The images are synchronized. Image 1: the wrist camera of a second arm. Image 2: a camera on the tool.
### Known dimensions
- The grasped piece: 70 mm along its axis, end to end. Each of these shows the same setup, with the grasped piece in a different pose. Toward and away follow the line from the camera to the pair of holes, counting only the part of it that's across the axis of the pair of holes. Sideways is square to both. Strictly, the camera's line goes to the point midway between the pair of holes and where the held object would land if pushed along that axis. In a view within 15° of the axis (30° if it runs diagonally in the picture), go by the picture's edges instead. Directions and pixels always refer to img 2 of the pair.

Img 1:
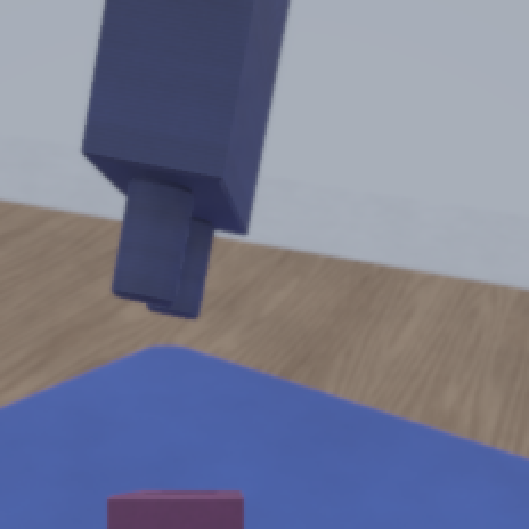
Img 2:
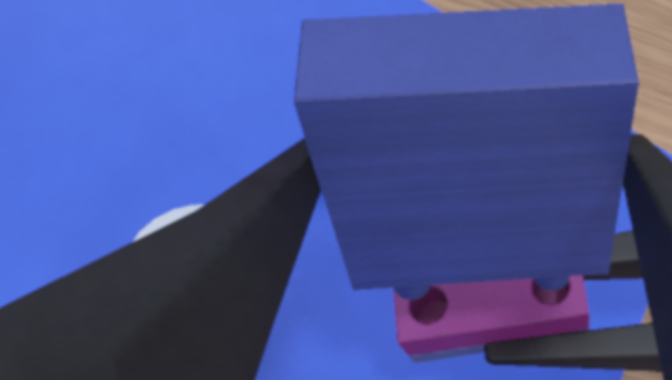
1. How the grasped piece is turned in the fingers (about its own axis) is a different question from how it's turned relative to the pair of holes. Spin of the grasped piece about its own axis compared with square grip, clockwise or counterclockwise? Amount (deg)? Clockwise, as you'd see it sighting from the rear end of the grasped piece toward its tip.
3.5° counterclockwise
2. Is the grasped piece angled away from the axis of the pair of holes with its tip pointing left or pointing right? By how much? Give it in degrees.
7.4° left
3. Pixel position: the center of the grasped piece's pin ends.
(482, 279)

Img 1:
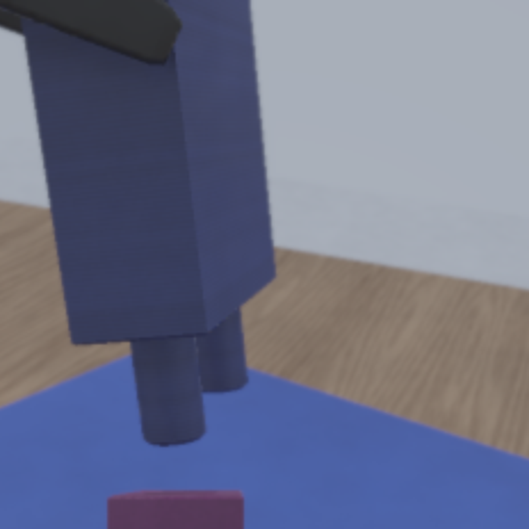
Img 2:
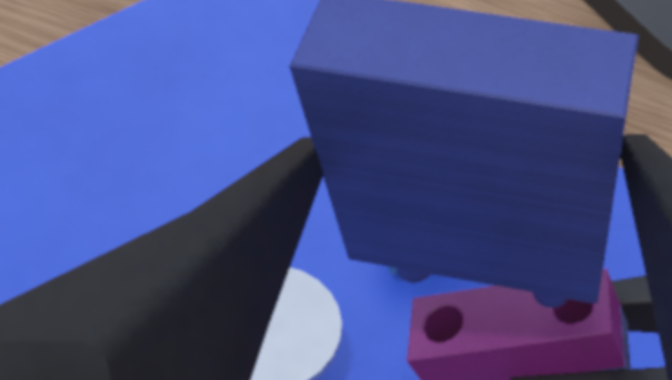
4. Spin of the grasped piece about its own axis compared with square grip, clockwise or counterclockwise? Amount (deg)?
11.7° clockwise
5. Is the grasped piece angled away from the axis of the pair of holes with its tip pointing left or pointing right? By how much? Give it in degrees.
11.3° left
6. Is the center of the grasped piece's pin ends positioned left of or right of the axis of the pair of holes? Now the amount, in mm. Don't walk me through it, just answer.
1.0 mm left
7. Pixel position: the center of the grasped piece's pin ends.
(482, 279)

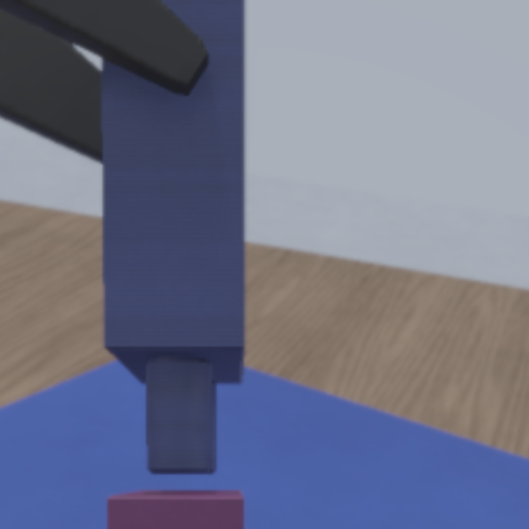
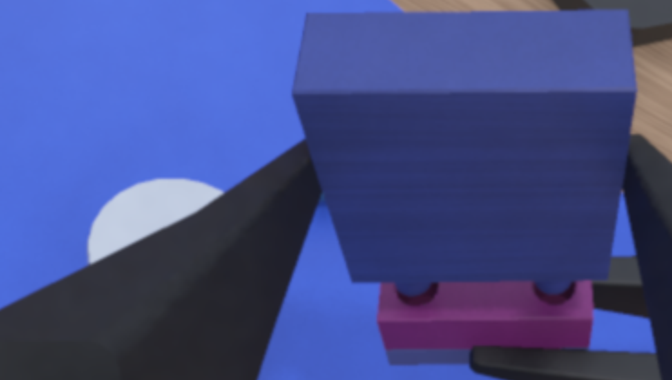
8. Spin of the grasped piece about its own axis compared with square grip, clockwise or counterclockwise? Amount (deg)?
0.0°
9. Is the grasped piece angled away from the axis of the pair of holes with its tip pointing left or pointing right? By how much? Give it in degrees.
0.1° right
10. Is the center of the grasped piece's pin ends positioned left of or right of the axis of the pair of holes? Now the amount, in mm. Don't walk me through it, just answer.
0.5 mm left
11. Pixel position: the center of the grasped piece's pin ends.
(483, 279)

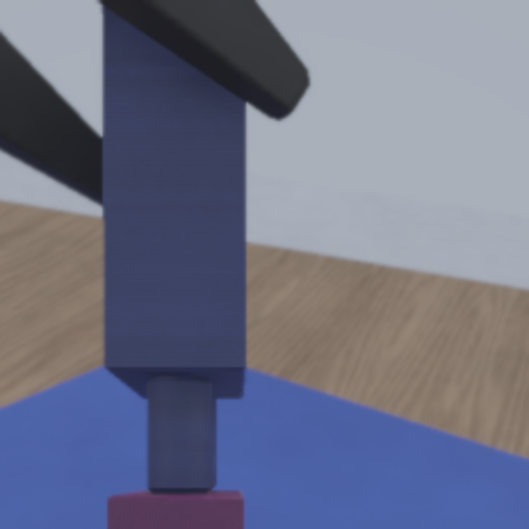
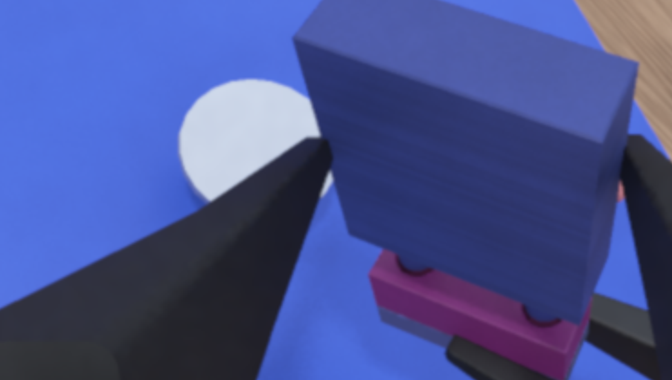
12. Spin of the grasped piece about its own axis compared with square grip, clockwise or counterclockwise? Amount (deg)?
23.8° clockwise
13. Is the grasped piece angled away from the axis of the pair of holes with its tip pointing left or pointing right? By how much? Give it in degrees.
0.1° left
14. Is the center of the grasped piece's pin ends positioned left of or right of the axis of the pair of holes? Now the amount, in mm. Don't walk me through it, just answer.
0.0 mm
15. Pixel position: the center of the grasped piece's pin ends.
(480, 279)

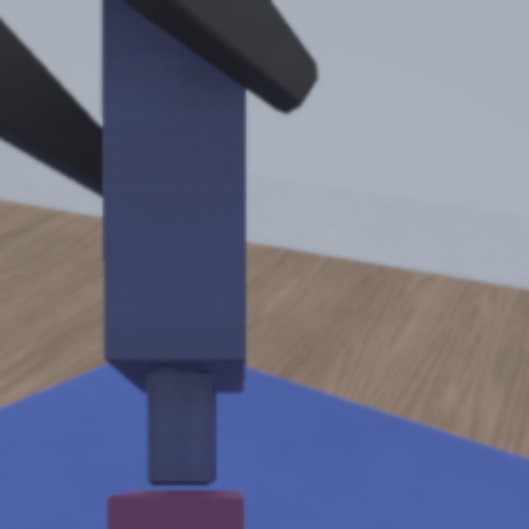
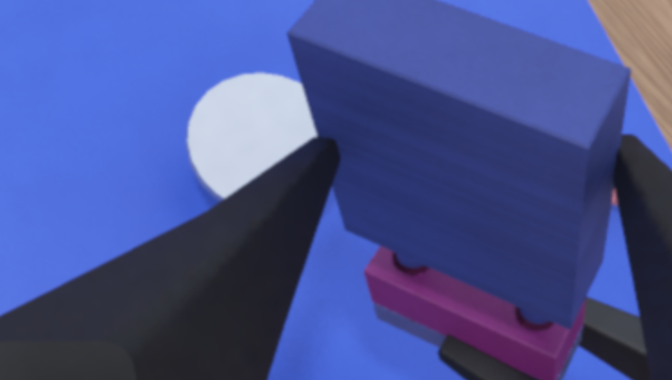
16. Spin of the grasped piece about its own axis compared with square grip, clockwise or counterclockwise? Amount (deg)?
26.3° clockwise
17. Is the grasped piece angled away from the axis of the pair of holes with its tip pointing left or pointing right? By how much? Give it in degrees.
0.0°
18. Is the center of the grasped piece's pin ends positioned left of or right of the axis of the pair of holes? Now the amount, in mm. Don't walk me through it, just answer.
0.3 mm right
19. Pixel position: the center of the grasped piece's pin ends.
(475, 279)

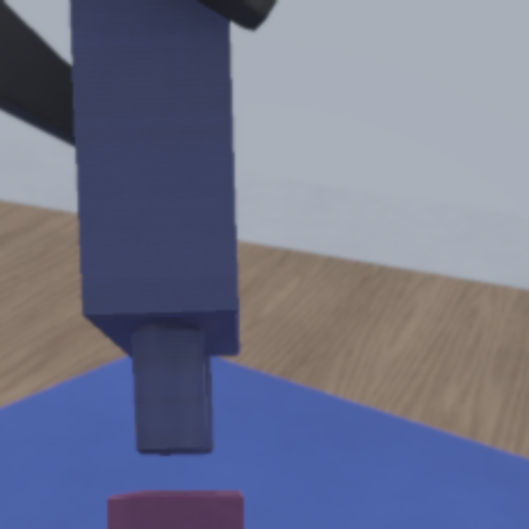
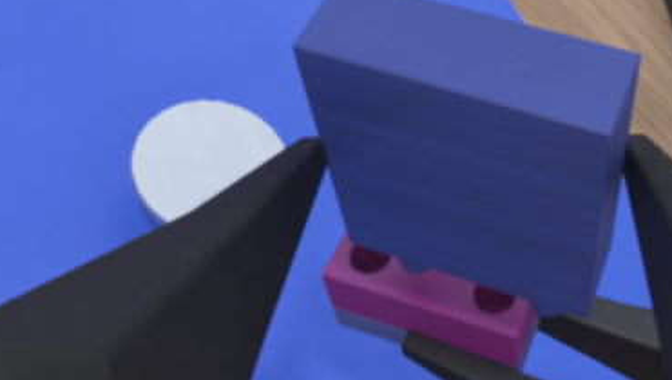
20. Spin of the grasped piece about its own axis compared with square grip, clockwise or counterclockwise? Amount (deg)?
20.2° clockwise
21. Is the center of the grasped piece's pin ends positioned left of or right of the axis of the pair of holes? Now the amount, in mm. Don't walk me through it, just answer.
10.4 mm right
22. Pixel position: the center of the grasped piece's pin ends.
(482, 279)
